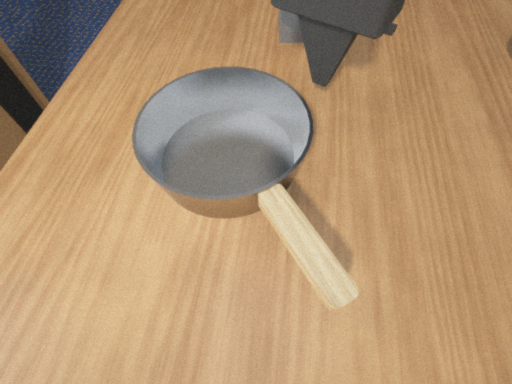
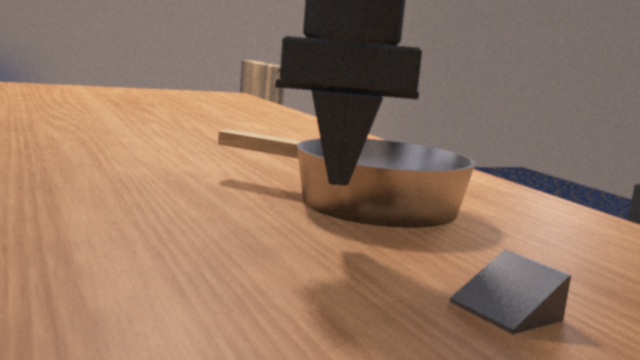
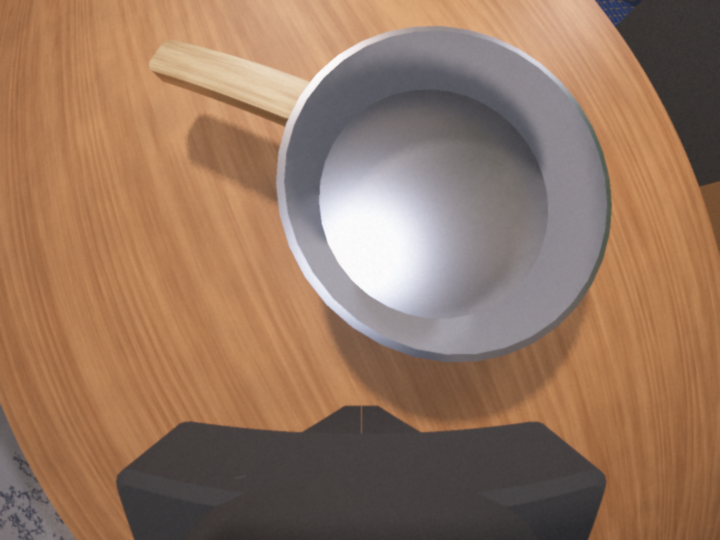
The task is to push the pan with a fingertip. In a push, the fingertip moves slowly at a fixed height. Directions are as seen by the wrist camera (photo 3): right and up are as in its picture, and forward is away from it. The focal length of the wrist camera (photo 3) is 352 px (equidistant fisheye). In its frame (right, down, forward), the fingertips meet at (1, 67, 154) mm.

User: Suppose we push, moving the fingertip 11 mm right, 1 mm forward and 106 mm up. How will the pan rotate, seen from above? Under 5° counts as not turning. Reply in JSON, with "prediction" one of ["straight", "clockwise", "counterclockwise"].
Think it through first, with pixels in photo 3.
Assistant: The push goes from (361, 414) to (385, 184).
In photo 3, it goes mostly up.
The center of mass is at (437, 185). Projected to the push's height, it's at (448, 173).
The push's line passes left of the center of mass.
Pushing up, left of the center of mass, turns it clockwise.
Answer: {"prediction": "clockwise"}
